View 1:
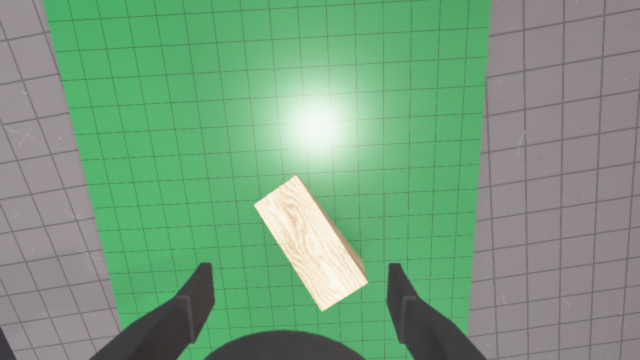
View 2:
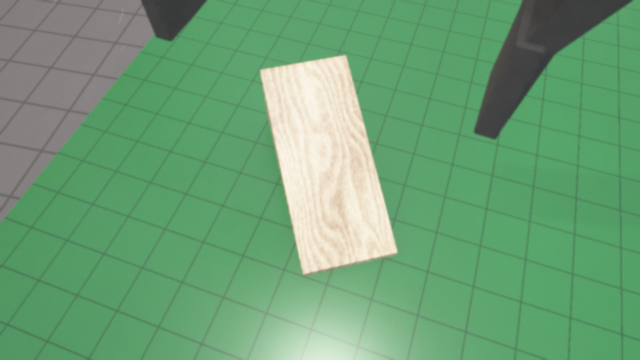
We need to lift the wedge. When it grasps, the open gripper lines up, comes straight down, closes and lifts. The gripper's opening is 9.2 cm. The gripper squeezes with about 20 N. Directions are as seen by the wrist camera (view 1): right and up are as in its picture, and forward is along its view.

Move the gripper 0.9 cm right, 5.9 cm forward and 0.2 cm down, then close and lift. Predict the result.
It slips out of the fingers as they lift.

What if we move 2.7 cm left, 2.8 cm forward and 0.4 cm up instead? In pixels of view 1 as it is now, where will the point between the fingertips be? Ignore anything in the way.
(259, 262)

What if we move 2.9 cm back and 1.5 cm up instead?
(296, 269)
